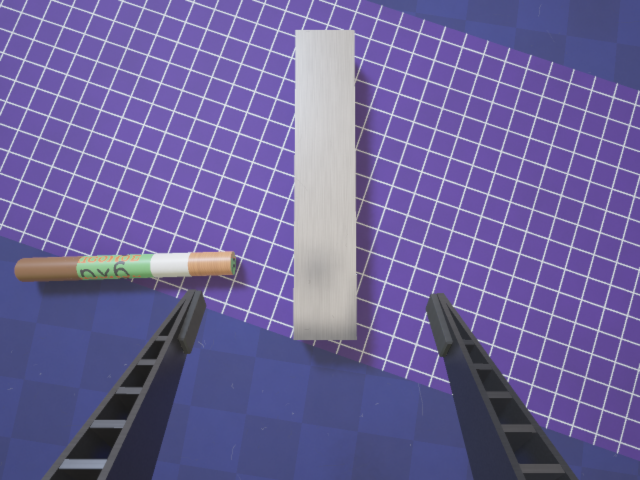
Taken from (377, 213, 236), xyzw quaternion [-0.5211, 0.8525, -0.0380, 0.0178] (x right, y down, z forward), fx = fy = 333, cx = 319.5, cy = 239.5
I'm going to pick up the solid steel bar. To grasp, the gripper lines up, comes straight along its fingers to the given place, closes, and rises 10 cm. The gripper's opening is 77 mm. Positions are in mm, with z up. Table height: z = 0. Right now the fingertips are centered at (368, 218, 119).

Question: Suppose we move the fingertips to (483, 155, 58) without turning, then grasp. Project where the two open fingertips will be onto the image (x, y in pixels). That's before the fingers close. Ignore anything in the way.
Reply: (255, 50) and (392, 53)

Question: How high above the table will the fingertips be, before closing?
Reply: 58 mm

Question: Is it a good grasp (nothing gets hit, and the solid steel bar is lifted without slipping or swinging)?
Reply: No
